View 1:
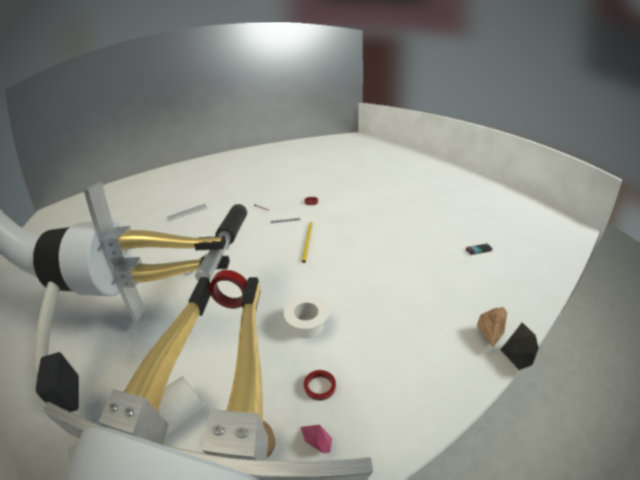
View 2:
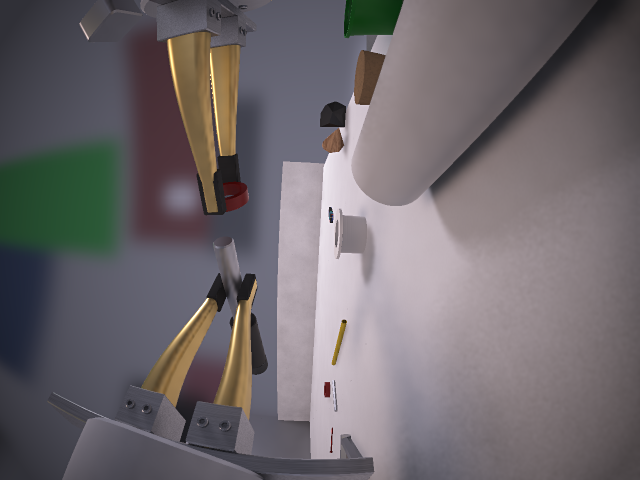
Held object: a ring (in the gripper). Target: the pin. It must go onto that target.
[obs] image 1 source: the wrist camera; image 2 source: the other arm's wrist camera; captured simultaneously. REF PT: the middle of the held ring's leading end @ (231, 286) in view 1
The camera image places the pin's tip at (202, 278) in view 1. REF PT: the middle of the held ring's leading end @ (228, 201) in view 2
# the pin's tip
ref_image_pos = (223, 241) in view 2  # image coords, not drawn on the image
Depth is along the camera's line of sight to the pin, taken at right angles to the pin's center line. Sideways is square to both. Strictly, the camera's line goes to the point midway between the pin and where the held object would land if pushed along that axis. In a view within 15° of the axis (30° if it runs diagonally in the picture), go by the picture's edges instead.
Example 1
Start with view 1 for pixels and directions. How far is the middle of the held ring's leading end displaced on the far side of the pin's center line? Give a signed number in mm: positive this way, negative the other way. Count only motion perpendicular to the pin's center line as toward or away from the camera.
-14.6
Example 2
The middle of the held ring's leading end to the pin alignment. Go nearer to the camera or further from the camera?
Further
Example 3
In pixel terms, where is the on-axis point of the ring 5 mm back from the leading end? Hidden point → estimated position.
(228, 291)
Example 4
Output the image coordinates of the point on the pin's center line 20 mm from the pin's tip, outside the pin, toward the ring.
(193, 297)
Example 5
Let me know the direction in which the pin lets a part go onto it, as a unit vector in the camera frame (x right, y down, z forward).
[-0.04, -0.47, 0.88]
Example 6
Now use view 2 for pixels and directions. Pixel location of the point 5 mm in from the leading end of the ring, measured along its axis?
(226, 194)
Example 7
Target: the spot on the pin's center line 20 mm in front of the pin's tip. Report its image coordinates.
(216, 206)
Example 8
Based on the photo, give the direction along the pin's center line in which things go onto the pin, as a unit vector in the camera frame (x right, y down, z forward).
[0.00, 0.85, 0.53]
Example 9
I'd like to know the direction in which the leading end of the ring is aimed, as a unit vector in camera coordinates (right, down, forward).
[0.02, 0.81, 0.59]
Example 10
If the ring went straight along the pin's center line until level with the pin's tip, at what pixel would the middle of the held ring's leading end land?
(231, 219)
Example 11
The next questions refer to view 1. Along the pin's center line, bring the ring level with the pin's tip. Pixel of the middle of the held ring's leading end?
(235, 275)
